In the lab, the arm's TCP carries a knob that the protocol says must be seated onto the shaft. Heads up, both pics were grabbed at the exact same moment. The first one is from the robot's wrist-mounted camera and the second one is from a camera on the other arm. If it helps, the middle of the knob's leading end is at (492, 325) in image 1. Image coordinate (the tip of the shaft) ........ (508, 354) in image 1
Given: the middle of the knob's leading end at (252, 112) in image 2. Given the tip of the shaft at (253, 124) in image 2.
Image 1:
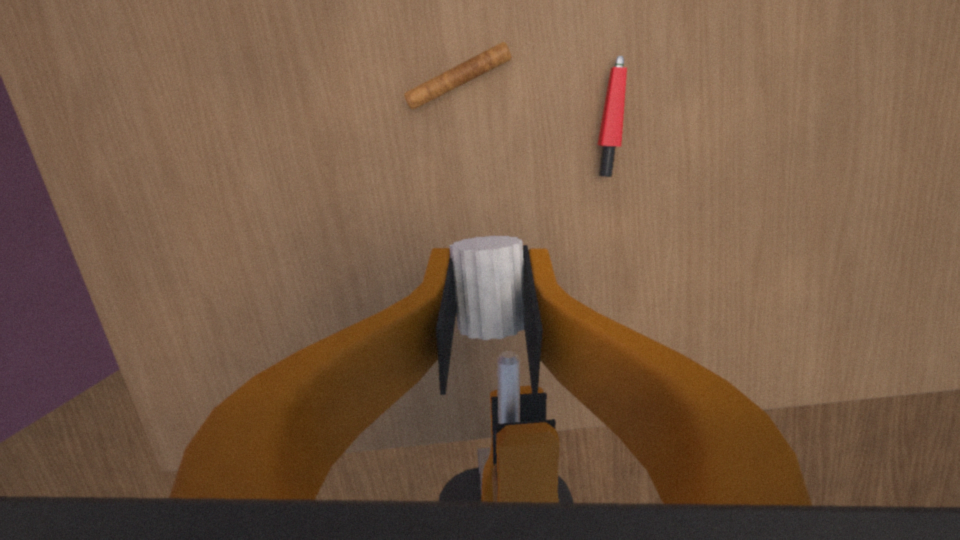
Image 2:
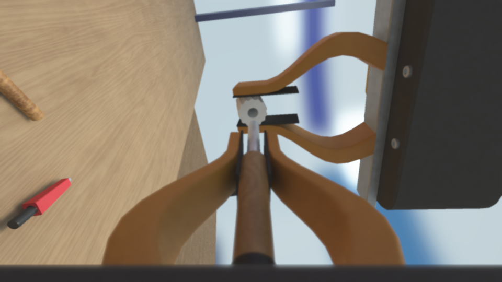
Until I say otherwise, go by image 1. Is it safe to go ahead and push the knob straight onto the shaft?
Not yet. Swing the knob's rear end 3° right and 7° to the near side, pivoting on its leading end. Shift the knob 3.5 mm right. Then slide it straight on.
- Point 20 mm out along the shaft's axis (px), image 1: (507, 276)
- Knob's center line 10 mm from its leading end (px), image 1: (489, 284)
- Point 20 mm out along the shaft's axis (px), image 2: (253, 111)
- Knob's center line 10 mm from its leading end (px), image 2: (250, 106)
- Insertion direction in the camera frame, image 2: [0.00, 0.45, -0.90]
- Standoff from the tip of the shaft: 7.7 mm
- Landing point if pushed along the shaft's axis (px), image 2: (252, 118)
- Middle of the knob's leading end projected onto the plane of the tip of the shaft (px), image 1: (493, 354)
